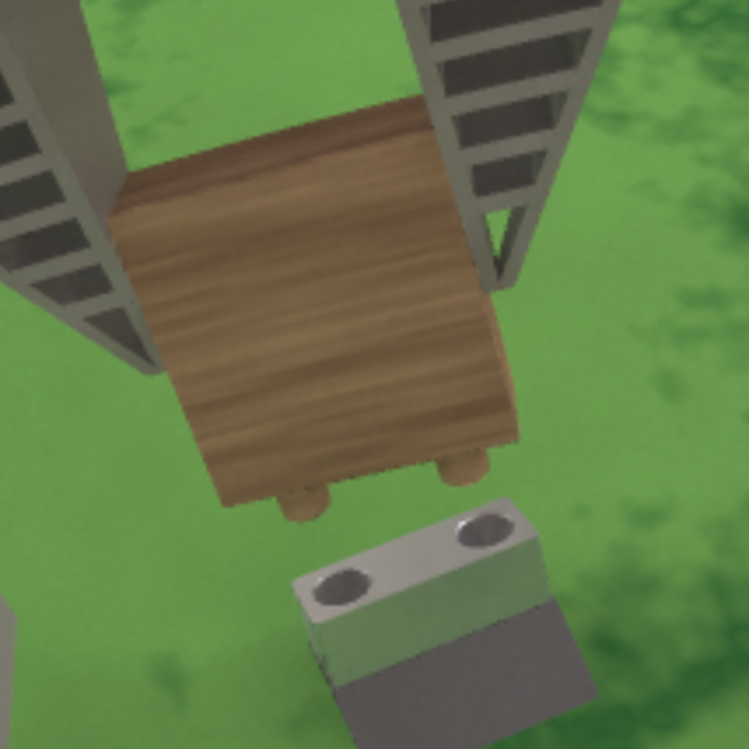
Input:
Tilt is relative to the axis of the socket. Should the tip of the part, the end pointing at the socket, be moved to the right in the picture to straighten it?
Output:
No
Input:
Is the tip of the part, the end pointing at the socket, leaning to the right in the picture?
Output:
Yes
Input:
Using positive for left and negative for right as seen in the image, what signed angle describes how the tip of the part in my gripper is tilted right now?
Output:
-3°
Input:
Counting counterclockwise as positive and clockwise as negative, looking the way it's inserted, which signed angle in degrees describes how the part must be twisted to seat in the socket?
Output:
21°
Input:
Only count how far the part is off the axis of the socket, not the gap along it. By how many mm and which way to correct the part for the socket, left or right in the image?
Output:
1 mm right
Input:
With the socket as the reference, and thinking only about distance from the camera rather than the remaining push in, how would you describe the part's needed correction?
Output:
Further from the camera
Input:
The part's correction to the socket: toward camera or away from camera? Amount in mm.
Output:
Away from camera, 3 mm.
